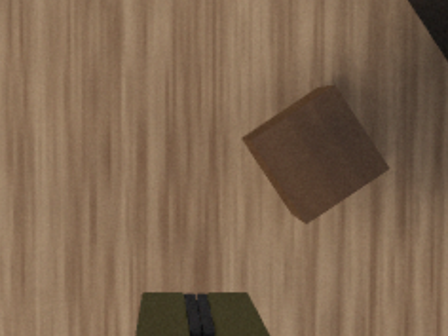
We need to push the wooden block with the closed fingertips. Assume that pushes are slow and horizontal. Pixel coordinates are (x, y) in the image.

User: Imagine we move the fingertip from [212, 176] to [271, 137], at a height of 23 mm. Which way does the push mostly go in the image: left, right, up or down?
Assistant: right

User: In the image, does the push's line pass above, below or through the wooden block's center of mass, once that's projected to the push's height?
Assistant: Above it

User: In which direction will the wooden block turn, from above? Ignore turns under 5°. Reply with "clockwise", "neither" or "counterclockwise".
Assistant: clockwise
